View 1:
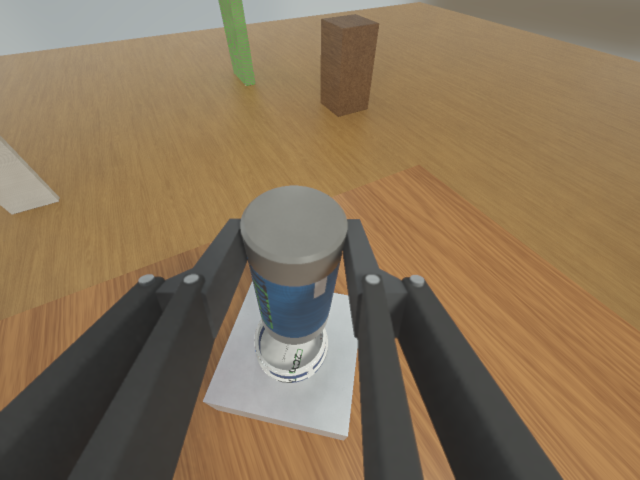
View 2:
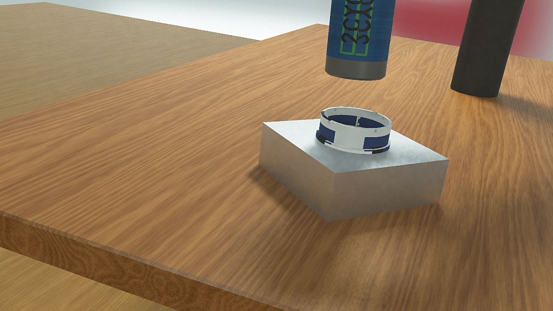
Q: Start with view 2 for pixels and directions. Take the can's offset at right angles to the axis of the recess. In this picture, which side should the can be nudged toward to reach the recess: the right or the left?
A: It should be nudged toward the right.
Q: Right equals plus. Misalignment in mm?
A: -7 mm
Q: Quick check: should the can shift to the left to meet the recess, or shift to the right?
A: It should shift to the right.
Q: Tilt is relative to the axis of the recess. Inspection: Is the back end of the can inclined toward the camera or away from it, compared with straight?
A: The back end is inclined 2° away from the camera.
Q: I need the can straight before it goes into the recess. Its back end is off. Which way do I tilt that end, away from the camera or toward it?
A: Toward the camera.
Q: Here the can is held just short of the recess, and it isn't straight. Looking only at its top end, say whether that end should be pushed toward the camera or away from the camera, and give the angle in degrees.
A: Toward the camera, 2°
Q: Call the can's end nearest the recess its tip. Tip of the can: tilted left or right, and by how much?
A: Right by 3°
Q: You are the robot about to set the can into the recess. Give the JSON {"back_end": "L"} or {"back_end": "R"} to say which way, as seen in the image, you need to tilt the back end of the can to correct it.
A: {"back_end": "R"}
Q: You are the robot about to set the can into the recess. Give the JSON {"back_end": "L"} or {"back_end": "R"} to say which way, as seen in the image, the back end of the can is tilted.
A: {"back_end": "L"}
